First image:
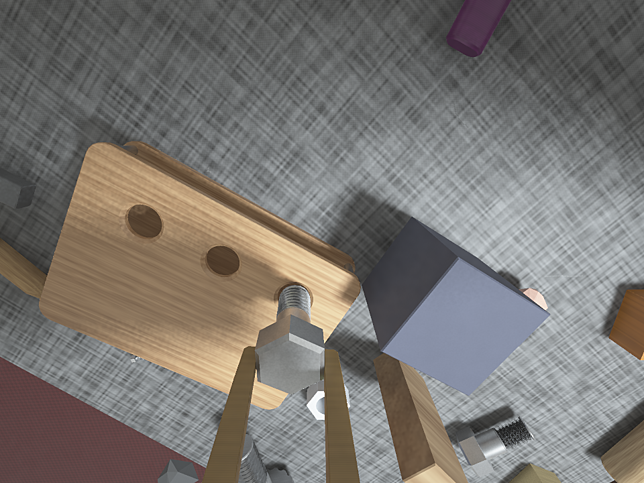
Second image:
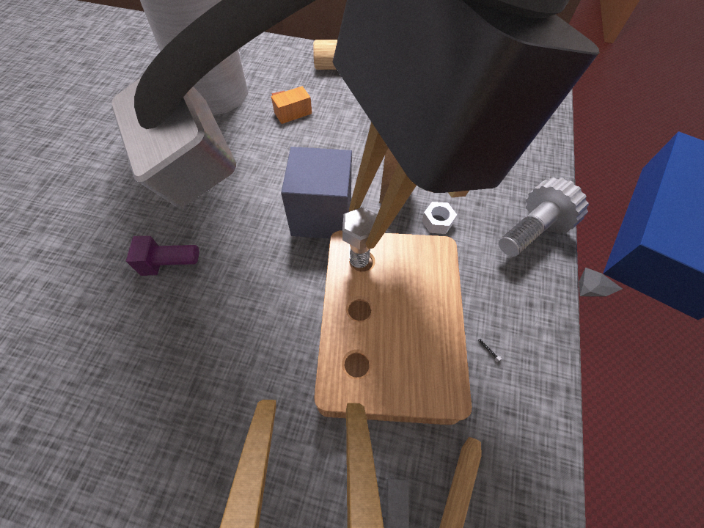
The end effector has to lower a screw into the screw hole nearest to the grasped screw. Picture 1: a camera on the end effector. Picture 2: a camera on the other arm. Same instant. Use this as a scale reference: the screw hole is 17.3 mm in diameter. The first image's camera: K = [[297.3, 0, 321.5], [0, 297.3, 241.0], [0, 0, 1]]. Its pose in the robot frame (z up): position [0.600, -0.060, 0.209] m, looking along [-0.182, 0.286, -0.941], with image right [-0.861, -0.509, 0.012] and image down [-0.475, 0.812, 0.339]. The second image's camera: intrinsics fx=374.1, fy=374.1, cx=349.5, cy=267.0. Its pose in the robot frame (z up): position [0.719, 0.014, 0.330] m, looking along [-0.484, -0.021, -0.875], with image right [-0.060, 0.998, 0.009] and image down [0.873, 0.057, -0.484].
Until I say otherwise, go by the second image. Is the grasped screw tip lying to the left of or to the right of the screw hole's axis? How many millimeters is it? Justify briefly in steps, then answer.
Tip at (359, 259), screw hole at (362, 261)
Gap along the axis ≈ 2.1 mm
Pushed straight in, it lands at (359, 261)
Its miss has a component of 2.9 px left
Scale that way ≈ 1.26 px/mm
Offset = 2.9 / 1.26 = 2.3 mm
=> left, 2.3 mm
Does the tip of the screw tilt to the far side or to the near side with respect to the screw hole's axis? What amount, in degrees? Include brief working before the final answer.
Tip at (359, 259)
30 mm back along its center line: (360, 237)
If it were straight, that would be at (360, 238)
The difference has a component of 1.4 px to the far side
At about 1.16 px/mm, that's 1.4 / 1.16 = 1.2 mm
Its rear end leans asin(1.2 / 30) = 2° that way, so its tip points to the near side
=> near side, 2 deg
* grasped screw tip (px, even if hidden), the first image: (294, 297)
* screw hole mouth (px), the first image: (293, 299)
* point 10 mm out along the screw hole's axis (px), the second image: (362, 254)
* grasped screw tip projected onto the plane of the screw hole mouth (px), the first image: (295, 295)
